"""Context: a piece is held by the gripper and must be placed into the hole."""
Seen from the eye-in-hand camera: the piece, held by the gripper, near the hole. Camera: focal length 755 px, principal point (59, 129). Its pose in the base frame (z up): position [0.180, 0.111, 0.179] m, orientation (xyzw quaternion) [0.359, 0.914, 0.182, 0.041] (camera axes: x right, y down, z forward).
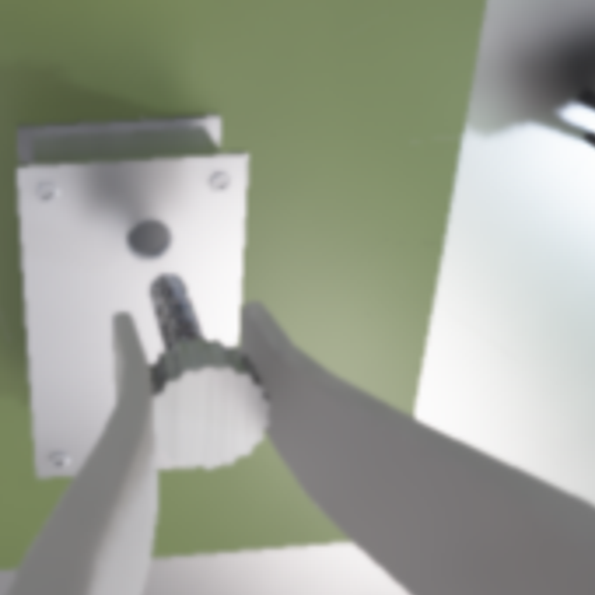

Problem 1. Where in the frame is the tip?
(167, 288)
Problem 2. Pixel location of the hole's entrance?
(149, 240)
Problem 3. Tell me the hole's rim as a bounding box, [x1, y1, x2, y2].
[128, 221, 170, 258]
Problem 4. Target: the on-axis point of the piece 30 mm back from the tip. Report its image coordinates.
(198, 384)
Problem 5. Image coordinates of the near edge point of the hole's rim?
(143, 222)
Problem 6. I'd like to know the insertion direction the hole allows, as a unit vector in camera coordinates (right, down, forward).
[-0.06, -0.36, 0.93]
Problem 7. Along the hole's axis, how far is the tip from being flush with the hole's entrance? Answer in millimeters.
7.4 mm
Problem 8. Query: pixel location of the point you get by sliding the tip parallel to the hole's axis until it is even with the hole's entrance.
(160, 269)
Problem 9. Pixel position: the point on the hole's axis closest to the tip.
(155, 258)
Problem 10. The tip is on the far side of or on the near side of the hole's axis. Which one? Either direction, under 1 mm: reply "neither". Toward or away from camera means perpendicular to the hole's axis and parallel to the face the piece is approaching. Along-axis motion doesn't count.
Far side
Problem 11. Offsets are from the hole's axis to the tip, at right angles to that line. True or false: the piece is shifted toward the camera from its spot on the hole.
False
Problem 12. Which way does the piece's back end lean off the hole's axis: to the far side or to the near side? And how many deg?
Near side, 3 deg
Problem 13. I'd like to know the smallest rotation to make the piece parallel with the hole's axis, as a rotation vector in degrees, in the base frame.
[-3, 1, 0]
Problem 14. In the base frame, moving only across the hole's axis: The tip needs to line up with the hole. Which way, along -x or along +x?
-x
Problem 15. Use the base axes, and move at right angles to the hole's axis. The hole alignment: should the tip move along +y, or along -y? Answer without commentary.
-y
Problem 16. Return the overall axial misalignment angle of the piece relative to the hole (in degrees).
3 deg
